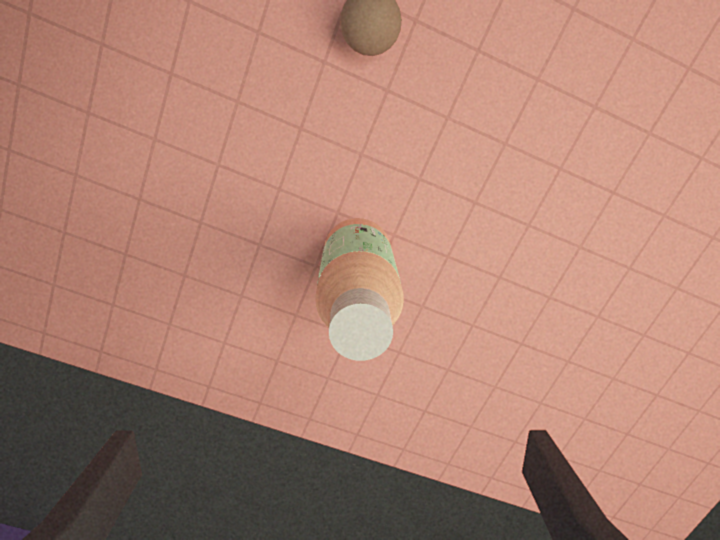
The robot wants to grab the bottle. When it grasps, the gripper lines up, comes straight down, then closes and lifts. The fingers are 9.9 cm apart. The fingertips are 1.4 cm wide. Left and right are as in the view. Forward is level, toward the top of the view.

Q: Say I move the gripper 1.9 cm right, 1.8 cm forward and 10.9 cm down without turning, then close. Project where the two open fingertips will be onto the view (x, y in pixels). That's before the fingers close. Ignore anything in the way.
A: (274, 250) and (486, 251)

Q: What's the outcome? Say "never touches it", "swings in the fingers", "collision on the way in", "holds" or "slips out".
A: never touches it
